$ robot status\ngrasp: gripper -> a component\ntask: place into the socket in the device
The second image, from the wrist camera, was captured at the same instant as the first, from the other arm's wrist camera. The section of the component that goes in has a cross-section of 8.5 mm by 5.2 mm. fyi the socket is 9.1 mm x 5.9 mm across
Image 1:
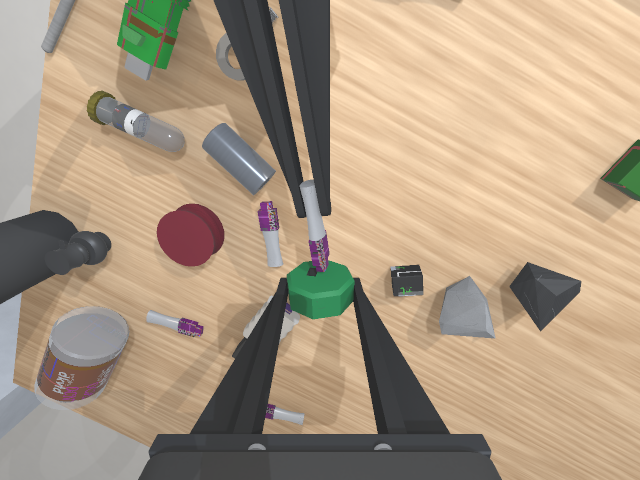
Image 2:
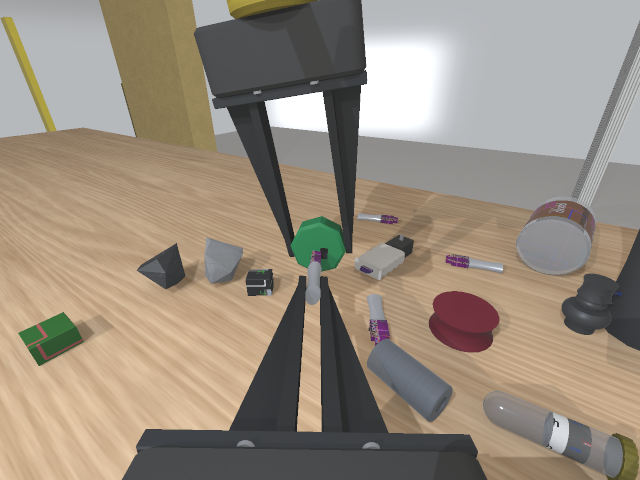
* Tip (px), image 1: x=322, y=268
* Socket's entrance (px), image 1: x=312, y=271
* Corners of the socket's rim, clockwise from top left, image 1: x=309, y=267, x=318, y=268, x=315, y=276, x=306, y=275
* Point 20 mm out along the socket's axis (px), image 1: x=311, y=243
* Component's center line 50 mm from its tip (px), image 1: x=309, y=190
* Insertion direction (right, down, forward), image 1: [0.03, 0.89, 0.45]
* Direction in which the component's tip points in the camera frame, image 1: [0.15, 0.88, 0.45]
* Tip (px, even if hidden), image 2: x=315, y=256
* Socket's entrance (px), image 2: x=323, y=253
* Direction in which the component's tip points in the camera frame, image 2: [0.01, -0.38, 0.93]
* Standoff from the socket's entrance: 2.2 mm
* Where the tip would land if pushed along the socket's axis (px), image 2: x=315, y=254
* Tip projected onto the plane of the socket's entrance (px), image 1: x=322, y=271
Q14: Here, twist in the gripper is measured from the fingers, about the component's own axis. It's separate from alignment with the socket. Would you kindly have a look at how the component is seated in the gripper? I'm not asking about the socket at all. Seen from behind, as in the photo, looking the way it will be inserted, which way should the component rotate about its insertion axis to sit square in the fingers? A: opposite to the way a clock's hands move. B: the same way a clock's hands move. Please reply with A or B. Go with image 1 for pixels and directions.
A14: A
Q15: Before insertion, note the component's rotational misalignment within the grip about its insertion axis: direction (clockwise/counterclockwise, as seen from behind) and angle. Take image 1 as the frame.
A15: Clockwise, 9°
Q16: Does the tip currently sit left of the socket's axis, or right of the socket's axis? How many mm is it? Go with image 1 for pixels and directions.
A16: Right, 6.4 mm
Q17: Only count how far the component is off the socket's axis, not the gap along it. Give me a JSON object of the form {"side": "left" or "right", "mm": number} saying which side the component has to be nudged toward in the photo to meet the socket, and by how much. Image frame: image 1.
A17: {"side": "left", "mm": 6.4}
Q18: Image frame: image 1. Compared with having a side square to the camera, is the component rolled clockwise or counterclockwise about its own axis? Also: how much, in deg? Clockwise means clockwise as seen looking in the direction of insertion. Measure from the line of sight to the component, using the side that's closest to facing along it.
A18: Hard to tell from this view: somewhere between 38° clockwise and 6° clockwise. I'd look again from closer, or from another side.
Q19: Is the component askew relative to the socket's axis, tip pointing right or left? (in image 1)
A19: Right
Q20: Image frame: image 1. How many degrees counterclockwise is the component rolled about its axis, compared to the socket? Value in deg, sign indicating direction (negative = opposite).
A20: -7
